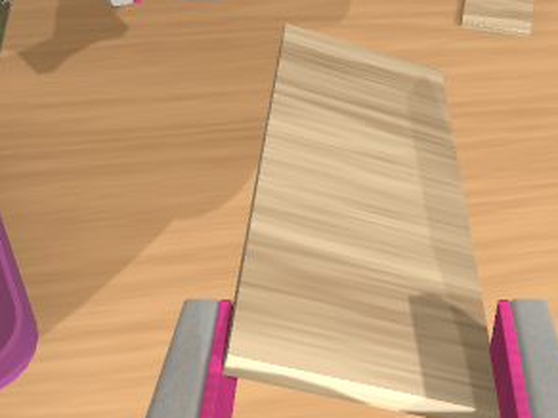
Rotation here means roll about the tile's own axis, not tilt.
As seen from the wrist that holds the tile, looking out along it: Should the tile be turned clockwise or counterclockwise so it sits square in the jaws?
counterclockwise
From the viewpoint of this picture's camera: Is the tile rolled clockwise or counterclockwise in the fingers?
clockwise
